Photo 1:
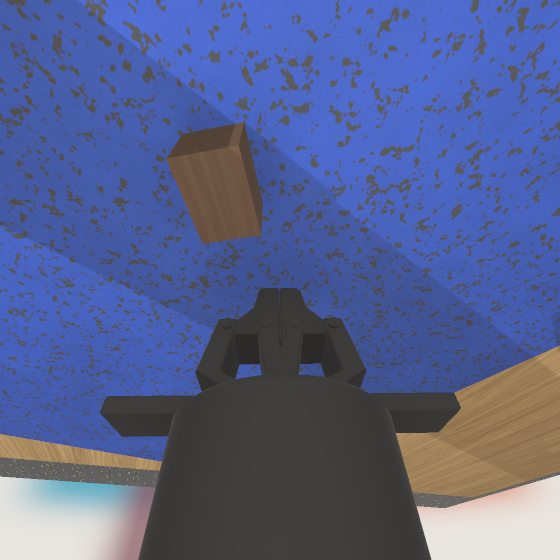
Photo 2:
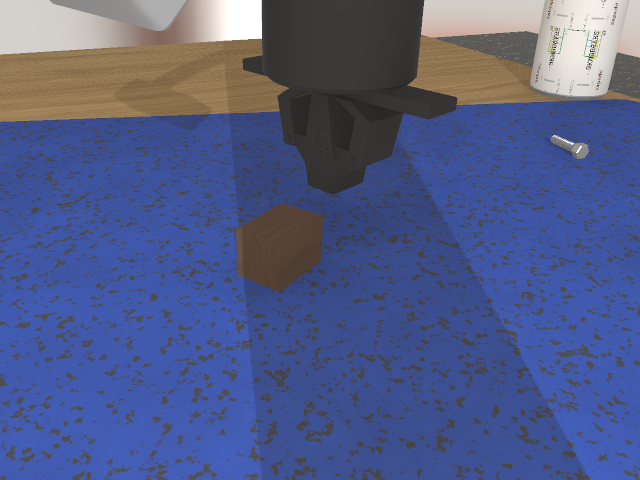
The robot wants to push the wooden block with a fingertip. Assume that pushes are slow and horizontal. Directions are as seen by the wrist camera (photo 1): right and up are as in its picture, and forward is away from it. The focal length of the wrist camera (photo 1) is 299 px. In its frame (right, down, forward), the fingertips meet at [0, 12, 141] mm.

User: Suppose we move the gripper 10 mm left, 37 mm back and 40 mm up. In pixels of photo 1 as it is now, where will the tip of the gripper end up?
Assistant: [250, 201]

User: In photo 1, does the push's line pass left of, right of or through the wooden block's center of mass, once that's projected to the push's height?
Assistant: Right of it

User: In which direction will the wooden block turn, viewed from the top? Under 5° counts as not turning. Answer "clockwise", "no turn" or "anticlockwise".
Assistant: anticlockwise
